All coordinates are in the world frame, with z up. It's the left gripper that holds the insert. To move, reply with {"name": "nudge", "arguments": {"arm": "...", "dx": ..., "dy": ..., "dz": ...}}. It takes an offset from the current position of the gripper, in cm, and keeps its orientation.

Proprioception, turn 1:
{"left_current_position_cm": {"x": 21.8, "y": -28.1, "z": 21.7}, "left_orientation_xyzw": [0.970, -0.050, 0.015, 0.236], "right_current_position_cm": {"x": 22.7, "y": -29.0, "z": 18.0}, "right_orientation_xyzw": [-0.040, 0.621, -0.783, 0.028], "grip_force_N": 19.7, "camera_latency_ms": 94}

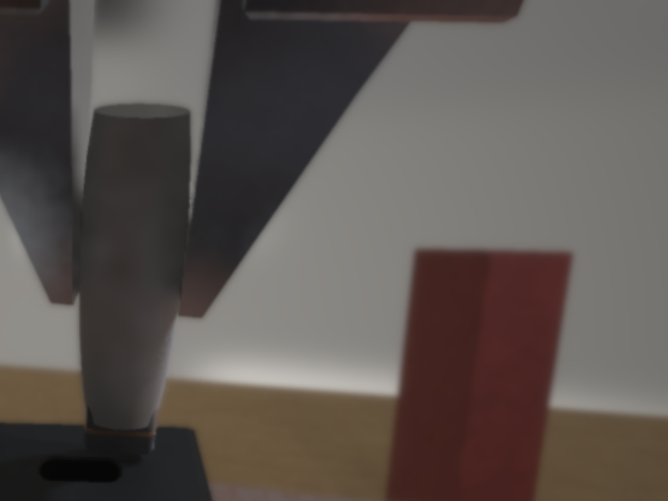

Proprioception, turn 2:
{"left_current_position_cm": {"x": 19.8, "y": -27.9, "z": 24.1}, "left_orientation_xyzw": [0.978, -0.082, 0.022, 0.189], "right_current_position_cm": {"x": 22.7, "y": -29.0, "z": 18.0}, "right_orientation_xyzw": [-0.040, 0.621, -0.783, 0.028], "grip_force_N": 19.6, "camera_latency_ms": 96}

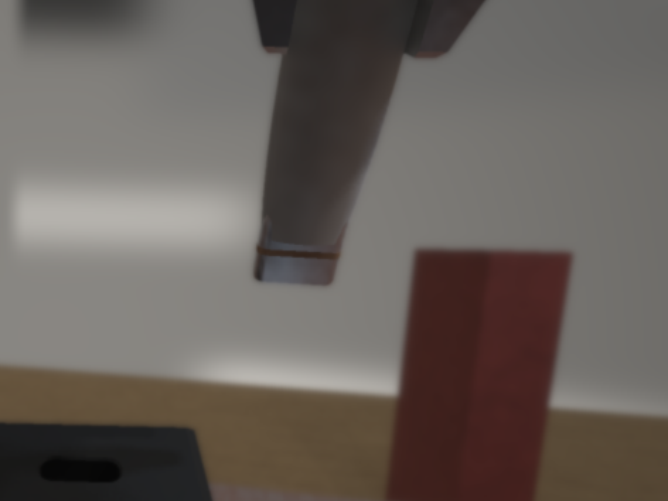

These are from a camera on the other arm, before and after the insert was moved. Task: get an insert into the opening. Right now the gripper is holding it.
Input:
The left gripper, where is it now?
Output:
{"x": 19.8, "y": -27.9, "z": 24.1}
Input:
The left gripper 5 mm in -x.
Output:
{"name": "nudge", "arguments": {"arm": "left", "dx": -0.5, "dy": 0.0, "dz": 0.0}}
